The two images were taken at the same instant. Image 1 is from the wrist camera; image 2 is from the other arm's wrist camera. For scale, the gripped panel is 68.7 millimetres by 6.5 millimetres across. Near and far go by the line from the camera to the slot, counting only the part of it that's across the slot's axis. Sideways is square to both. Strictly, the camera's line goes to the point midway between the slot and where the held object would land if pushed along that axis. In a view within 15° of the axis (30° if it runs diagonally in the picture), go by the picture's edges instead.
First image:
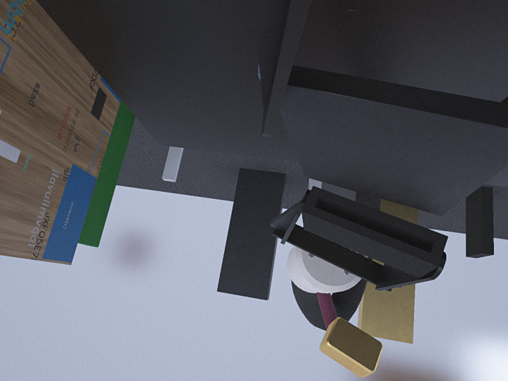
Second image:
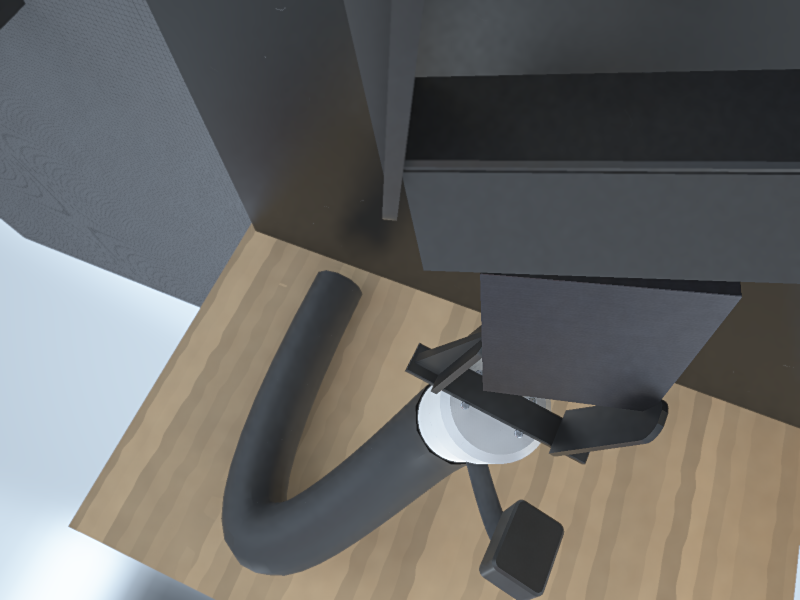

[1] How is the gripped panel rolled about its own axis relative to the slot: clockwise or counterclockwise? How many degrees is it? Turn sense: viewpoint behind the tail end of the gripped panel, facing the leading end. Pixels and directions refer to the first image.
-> counterclockwise, 4 deg

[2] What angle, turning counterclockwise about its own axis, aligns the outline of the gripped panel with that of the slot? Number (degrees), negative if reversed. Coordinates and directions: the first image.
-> -4

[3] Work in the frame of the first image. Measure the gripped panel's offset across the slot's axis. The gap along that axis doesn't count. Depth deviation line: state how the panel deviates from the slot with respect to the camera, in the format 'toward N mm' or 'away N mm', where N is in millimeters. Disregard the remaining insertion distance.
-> away 5.9 mm

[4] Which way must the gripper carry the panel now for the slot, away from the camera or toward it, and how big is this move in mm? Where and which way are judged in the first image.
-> Toward the camera, 5.9 mm.

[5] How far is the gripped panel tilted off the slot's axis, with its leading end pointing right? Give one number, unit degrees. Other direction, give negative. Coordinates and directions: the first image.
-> +1

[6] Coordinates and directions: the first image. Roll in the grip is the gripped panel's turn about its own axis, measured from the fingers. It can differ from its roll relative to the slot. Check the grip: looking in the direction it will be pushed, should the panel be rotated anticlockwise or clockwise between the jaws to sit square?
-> It should be rotated anticlockwise between the jaws.

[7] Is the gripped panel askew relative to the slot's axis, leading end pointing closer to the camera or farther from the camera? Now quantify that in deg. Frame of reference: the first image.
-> farther, 8 deg

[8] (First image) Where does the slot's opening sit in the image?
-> [371, 223]

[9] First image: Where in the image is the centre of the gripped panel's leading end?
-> [371, 189]

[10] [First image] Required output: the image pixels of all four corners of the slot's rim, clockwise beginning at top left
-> [317, 196], [434, 241], [431, 253], [313, 206]

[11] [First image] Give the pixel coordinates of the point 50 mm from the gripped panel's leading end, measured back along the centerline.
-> [379, 155]

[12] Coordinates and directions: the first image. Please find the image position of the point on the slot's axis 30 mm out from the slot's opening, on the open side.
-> [379, 205]

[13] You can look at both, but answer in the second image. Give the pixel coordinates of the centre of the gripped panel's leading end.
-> [605, 274]

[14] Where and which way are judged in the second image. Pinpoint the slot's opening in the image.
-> [606, 239]

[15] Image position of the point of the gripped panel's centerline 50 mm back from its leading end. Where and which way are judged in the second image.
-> [579, 350]

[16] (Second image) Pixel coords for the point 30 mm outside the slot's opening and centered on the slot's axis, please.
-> [583, 290]

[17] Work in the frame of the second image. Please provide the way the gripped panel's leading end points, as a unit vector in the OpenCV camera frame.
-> [-0.14, -0.50, -0.86]

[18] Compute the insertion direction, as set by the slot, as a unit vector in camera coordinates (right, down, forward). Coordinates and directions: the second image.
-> [-0.13, -0.36, -0.92]

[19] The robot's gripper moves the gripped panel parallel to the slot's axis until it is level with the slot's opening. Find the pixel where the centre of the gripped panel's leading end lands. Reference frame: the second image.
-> [635, 216]

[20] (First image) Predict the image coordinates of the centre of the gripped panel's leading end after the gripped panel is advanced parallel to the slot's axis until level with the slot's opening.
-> [364, 210]
